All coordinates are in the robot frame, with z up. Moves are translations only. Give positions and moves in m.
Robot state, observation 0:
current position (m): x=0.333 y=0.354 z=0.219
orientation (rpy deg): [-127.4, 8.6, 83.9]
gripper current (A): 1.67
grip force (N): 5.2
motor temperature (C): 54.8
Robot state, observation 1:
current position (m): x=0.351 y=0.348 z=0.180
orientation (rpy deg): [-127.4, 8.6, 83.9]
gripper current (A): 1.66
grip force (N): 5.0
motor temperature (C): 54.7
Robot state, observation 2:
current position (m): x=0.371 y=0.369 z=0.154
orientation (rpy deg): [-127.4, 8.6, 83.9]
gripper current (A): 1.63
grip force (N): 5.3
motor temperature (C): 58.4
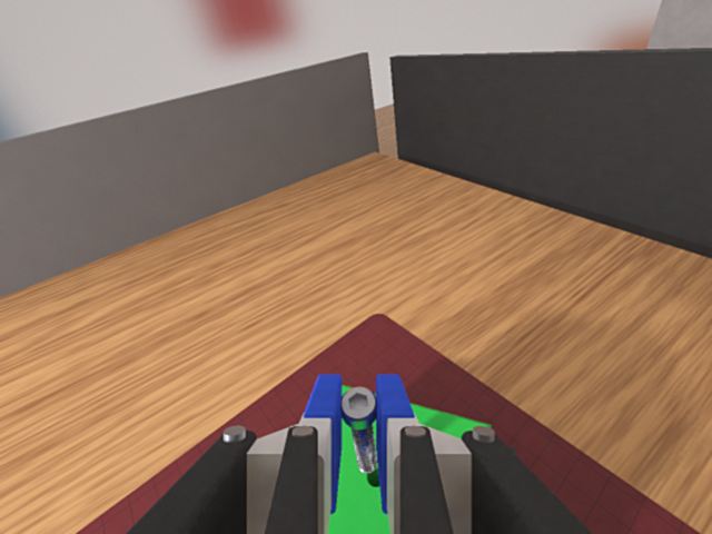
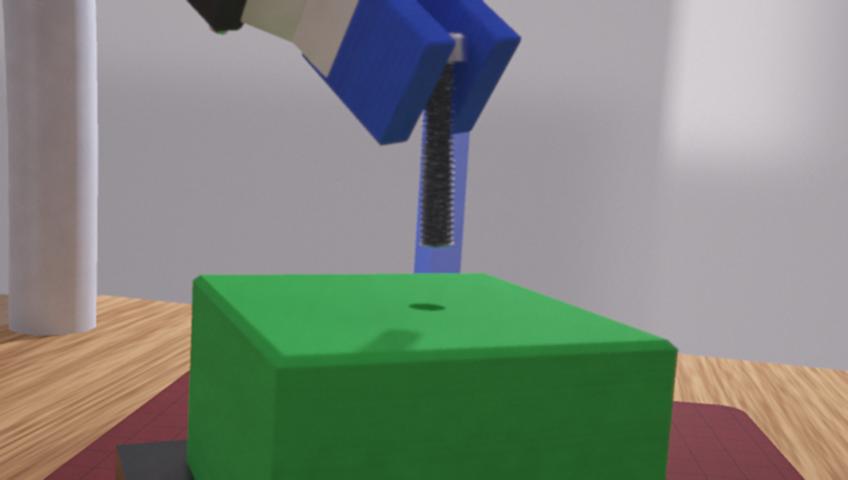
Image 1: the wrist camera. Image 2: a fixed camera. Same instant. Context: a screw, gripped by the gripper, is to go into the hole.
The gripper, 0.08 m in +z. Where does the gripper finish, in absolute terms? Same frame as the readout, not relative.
x=0.371 y=0.369 z=0.234
